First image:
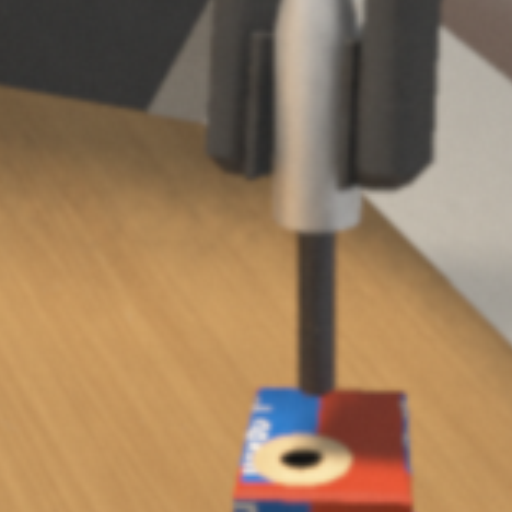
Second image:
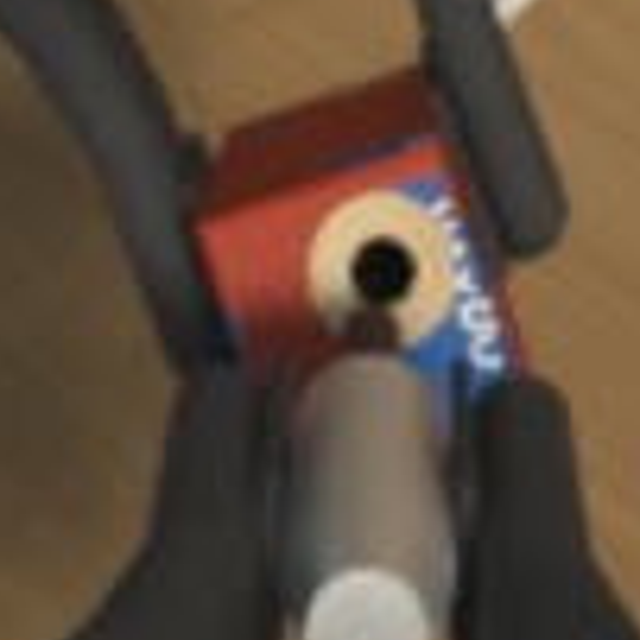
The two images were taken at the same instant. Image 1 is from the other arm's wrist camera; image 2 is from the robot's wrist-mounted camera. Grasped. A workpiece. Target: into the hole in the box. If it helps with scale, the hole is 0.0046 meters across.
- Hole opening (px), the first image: (301, 459)
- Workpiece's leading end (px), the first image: (316, 391)
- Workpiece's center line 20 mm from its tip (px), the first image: (317, 198)
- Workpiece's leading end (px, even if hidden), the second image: (372, 334)
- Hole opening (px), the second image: (383, 271)
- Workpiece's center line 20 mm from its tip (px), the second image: (370, 447)
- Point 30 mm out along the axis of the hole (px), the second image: (382, 429)
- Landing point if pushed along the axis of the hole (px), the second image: (372, 305)
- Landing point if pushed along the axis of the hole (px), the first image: (315, 450)
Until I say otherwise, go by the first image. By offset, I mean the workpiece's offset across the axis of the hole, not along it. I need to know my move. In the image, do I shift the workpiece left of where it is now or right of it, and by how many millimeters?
Left of it, 1 mm
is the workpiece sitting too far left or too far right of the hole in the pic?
too far right
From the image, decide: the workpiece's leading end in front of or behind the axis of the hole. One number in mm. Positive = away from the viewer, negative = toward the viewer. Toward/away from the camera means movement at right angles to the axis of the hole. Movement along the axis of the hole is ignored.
+2
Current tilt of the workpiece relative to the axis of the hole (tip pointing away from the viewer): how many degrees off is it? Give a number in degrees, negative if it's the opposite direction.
0
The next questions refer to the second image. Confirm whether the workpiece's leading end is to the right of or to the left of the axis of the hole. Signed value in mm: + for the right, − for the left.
-1
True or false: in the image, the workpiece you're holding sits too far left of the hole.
True
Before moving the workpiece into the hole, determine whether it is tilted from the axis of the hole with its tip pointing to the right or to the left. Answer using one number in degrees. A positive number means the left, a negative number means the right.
0
